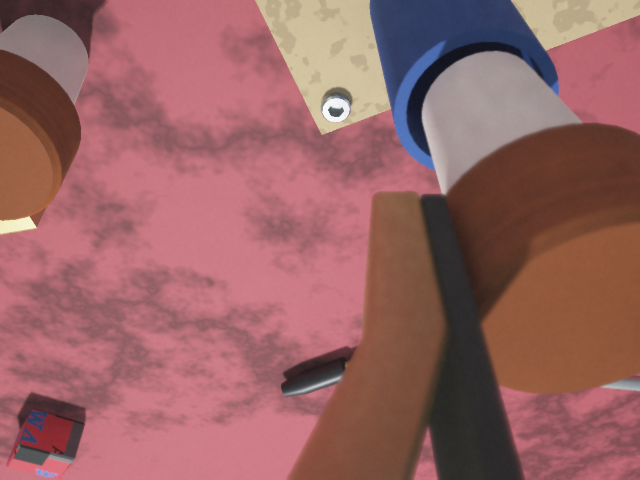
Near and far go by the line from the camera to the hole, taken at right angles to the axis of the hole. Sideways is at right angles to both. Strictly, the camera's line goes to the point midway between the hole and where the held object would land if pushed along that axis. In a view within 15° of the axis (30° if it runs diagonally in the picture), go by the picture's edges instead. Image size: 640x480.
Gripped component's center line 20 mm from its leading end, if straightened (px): (519, 195)
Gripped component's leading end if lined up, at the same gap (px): (477, 114)
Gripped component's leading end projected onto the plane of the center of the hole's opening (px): (477, 100)
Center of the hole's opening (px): (475, 108)
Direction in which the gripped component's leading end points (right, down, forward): [-0.09, -0.68, 0.73]
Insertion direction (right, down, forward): [-0.03, -0.66, 0.75]

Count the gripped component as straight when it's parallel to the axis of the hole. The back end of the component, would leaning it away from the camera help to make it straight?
No

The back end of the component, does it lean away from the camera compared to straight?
Yes
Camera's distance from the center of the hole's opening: 9.1 cm
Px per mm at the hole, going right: 7.5
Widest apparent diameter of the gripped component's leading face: 123 px
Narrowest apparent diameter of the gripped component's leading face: 94 px
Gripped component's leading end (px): (479, 106)
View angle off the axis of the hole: 33°
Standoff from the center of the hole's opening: 1.6 mm

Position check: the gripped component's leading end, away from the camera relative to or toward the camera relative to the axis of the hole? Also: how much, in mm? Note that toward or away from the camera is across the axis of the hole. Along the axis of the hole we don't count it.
1.0 mm toward
